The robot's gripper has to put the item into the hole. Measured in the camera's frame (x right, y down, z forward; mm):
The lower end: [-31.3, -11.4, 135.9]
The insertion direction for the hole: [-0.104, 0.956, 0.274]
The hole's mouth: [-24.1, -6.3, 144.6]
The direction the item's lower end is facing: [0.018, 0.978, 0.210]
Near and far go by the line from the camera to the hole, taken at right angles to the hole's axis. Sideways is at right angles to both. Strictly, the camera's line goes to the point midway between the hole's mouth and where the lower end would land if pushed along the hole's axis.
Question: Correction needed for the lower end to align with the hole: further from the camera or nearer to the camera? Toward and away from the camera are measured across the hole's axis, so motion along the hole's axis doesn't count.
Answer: Further
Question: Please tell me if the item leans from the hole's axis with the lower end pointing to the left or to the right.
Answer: Right
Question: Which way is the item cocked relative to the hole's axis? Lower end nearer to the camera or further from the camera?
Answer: Nearer
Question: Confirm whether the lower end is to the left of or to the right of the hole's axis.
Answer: Left
